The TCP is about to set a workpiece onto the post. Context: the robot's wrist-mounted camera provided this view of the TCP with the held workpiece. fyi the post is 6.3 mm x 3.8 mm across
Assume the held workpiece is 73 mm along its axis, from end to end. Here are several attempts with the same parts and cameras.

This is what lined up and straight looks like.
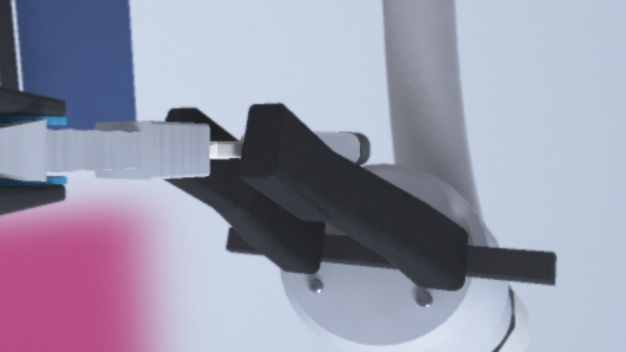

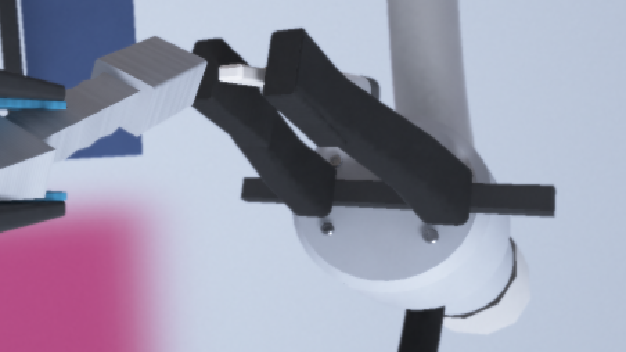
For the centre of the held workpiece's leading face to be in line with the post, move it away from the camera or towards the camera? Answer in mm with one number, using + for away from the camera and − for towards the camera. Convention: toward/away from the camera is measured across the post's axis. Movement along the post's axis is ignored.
1.7
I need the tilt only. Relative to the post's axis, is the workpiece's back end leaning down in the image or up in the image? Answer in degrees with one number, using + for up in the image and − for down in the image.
-18
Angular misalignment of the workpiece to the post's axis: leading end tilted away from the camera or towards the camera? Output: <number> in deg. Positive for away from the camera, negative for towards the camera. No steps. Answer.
5
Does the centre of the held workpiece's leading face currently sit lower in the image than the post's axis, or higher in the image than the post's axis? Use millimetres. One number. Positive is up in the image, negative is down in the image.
-1.5
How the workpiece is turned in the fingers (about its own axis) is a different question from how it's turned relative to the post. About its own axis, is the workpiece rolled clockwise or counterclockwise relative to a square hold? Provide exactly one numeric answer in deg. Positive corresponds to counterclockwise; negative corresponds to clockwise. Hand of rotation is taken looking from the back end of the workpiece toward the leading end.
-30
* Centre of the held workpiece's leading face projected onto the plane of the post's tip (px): (233, 79)
